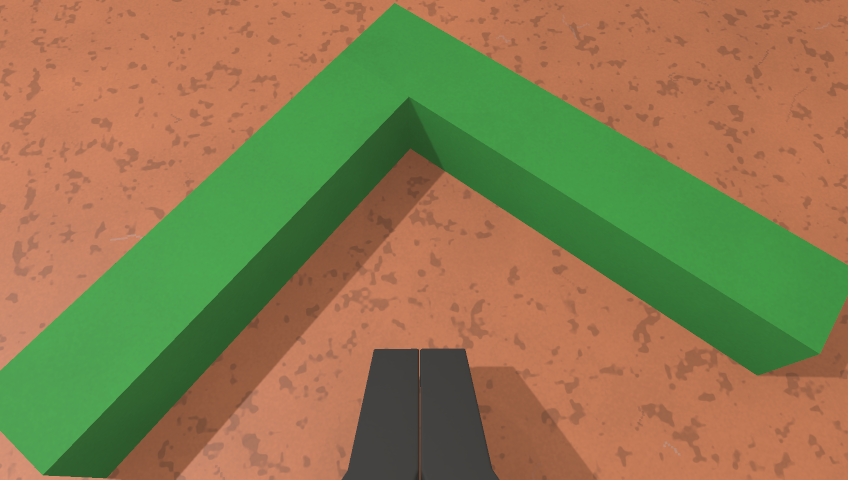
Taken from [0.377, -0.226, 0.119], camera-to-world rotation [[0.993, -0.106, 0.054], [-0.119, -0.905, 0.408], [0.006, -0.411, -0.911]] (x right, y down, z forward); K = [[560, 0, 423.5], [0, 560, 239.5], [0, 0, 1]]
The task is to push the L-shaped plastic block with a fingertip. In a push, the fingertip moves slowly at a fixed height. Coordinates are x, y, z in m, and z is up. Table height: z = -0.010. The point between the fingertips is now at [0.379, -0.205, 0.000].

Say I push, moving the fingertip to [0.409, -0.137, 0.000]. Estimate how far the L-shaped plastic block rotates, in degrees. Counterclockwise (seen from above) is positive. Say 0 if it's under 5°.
15

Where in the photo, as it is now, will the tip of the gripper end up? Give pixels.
[503, 104]

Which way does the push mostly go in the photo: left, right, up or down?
up

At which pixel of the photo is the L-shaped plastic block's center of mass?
[416, 209]

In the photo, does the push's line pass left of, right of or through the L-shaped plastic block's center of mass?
Right of it
